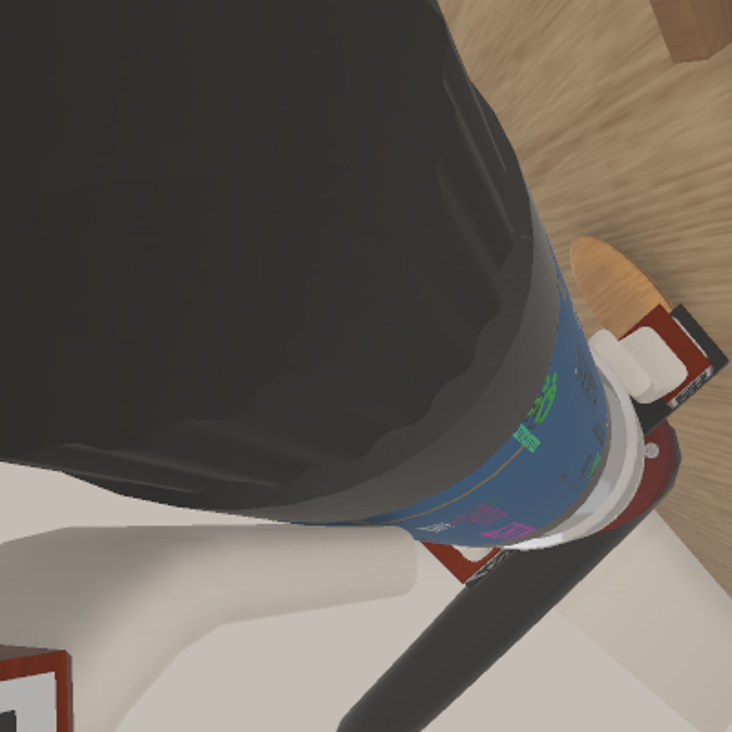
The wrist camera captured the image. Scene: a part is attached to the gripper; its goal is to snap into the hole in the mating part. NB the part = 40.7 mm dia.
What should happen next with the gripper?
Tilt the part's back end 6° toward the bottom of the picture, pivoting on its leading end. Shift the part 1.6 mm to the left and 2.2 mm toward the top of the picture. Then slide it straight in.
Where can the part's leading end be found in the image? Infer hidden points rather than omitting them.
(489, 429)
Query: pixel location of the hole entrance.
(520, 435)
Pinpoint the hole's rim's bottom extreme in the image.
(522, 539)
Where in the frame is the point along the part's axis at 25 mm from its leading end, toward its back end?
(432, 383)
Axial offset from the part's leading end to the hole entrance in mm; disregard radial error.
Can't tell exactly when looking along the axis: probably 20 to 36 mm. A look from the side would help.
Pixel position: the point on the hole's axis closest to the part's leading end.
(479, 415)
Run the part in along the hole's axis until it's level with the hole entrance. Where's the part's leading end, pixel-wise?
(528, 446)
